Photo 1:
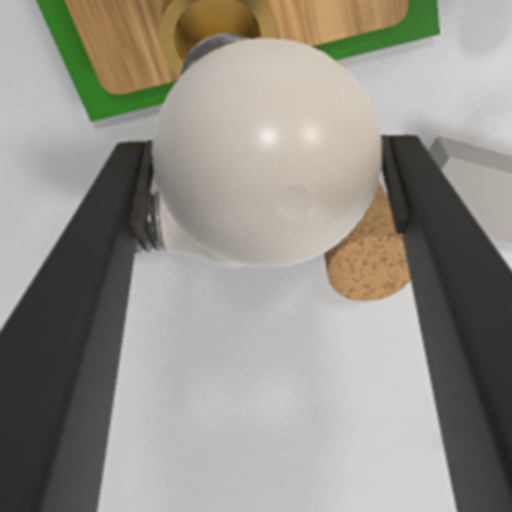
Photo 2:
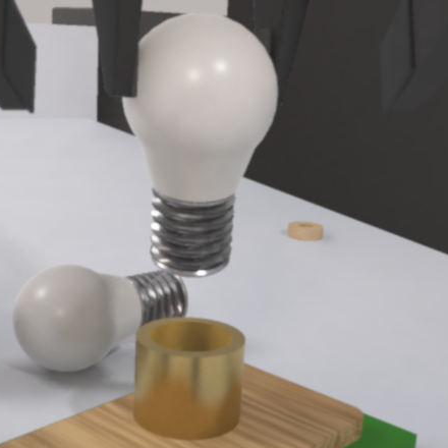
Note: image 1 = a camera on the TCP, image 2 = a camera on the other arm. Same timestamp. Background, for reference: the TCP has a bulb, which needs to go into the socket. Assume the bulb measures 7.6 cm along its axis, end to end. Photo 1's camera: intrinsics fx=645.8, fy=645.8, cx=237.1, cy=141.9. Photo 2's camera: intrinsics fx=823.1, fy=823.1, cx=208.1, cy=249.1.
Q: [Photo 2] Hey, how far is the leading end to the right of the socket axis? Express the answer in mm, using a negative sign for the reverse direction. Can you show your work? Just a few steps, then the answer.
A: Leading end at [190, 258], socket at [190, 335]
Gap along the axis ≈ 26.4 mm
Pushed straight in, it lands at [186, 336]
Its miss has a component of 4.4 px to the left
Scale that way ≈ 3.07 px/mm
Offset = 4.4 / 3.07 = 1.4 mm
So: -1.4

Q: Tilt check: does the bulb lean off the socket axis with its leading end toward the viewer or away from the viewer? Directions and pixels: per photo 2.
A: away

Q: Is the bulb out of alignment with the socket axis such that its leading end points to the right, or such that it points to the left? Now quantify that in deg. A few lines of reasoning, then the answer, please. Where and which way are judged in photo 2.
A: Leading end at [190, 258]
50 mm back along its center line: [199, 107]
If it were straight, that would be at [198, 99]
The difference has a component of 1.4 px to the right
At about 3.4 px/mm, that's 1.4 / 3.4 = 0.4 mm
Its rear end leans asin(0.4 / 50) = 0° that way
So: 0°
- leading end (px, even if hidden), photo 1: [225, 78]
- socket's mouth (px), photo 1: [217, 38]
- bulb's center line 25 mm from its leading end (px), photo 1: [241, 106]
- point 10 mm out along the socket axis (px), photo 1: [218, 52]
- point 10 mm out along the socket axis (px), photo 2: [192, 307]
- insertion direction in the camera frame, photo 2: [-0.05, 0.96, 0.26]
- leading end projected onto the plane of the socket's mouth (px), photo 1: [223, 38]
